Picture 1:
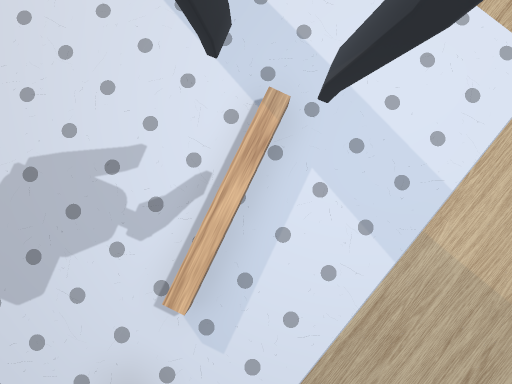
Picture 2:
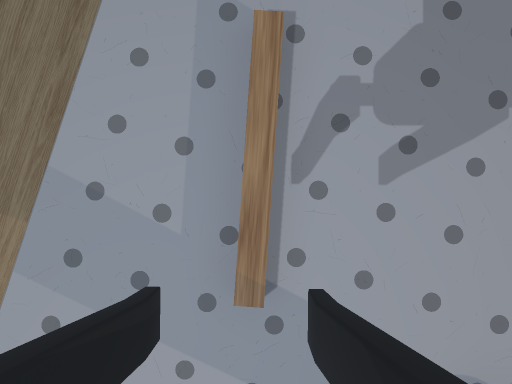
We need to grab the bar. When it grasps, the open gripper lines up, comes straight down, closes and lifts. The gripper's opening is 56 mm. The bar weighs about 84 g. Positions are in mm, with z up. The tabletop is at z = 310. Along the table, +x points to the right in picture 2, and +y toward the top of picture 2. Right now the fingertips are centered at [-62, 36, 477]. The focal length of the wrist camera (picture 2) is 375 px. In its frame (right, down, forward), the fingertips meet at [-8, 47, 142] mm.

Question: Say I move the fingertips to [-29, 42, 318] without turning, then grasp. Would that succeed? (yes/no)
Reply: no

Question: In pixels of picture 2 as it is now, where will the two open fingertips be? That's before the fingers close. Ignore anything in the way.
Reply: [253, 243] and [322, 244]

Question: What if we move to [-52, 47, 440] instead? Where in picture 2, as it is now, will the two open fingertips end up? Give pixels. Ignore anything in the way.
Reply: [202, 267] and [319, 269]
